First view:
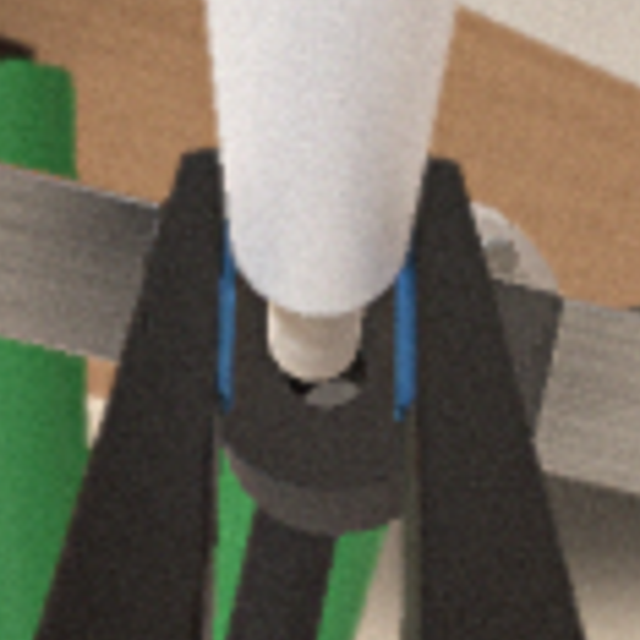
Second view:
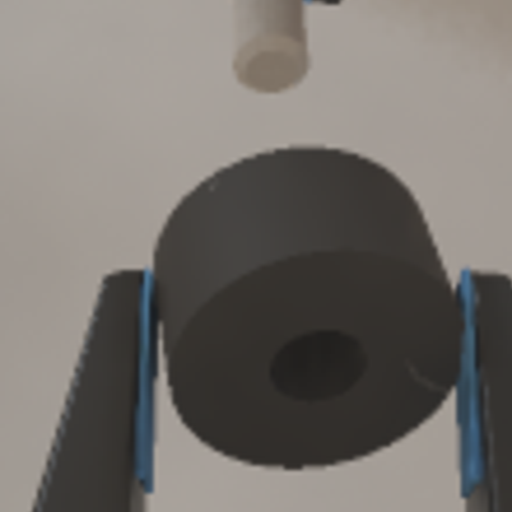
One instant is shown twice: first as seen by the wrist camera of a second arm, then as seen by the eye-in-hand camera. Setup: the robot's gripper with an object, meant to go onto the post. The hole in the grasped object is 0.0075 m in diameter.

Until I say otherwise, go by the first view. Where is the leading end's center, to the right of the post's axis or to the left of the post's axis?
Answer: right
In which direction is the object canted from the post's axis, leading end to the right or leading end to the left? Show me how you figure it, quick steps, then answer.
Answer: Leading end at [325, 367]
10 mm back along its center line: [334, 406]
If it were straight, that would be at [323, 393]
The difference has a component of 11.1 px to the right
At about 10.35 px/mm, that's 11.1 / 10.35 = 1.1 mm
Its rear end leans asin(1.1 / 10) = 6° that way, so its leading end points to the left
Answer: left
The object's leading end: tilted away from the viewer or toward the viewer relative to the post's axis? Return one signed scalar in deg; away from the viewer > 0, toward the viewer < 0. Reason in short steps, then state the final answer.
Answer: Leading end at [325, 367]
10 mm back along its center line: [334, 406]
If it were straight, that would be at [323, 393]
The difference has a component of 11.7 px toward the viewer
At about 10.27 px/mm, that's 11.7 / 10.27 = 1.1 mm
Its rear end leans asin(1.1 / 10) = 6° that way, so its leading end points away from the viewer
Answer: 6
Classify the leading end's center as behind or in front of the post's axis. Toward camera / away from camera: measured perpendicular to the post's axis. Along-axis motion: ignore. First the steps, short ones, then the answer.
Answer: The first view: leading end at [325, 367], post at [313, 339]
The second view: leading end at [289, 257], post at [271, 71]
Let g be the gap along the axis, d the offset away from the first view's camera, and s the offset to the right in the first view
s ≈ 1.2 mm
In the first view it looks 2.4 mm out along the axis: 0.27 g - 0.96 d + 0.02 s = 2.4
In the second view it looks 15.5 mm out along the axis: 0.62 g + 0.77 d + 0.15 s = 15.5
Solving: g = 20.6 mm, d = 3.3 mm
Answer: behind
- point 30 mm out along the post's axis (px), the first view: [309, 425]
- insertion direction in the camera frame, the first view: [-0.05, -0.45, -0.89]
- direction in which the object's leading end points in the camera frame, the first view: [-0.14, -0.55, -0.82]
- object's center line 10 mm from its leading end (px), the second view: [311, 339]
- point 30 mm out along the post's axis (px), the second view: [287, 314]
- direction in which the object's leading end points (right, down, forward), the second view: [-0.11, -0.60, 0.79]
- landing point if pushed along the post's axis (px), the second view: [278, 100]
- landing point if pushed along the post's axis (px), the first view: [331, 300]
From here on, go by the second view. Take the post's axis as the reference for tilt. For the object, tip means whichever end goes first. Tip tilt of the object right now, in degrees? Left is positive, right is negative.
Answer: +7°
